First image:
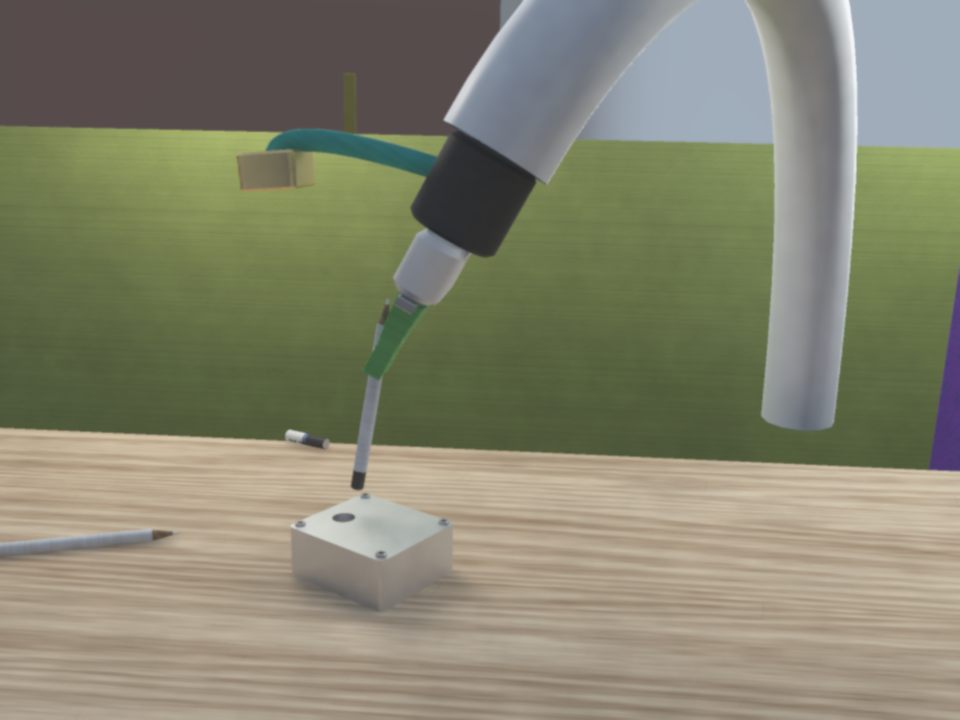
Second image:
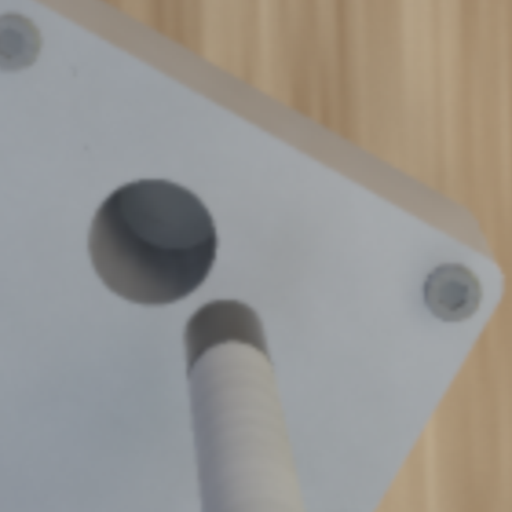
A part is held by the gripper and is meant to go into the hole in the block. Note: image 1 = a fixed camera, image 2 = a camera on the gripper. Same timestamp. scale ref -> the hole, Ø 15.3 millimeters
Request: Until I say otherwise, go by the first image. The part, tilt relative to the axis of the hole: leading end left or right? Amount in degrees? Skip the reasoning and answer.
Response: Left, 10°

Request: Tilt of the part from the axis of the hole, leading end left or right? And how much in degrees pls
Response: Left, 10°

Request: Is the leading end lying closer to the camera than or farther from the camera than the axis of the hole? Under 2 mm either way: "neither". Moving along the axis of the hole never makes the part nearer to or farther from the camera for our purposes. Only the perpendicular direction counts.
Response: Farther

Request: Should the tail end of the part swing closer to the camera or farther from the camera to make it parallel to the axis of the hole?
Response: Closer
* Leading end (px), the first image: [356, 488]
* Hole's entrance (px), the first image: [343, 517]
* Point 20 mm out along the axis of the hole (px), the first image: [343, 488]
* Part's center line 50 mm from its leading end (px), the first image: [369, 415]
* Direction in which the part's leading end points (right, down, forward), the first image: [-0.18, 0.97, 0.13]
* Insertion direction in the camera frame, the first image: [-0.02, 0.97, 0.24]
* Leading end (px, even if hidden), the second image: [223, 333]
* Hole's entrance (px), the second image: [152, 242]
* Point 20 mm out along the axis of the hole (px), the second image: [135, 280]
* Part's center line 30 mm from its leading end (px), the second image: [244, 460]
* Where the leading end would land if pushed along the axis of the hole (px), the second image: [230, 297]
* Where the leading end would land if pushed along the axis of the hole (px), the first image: [357, 512]
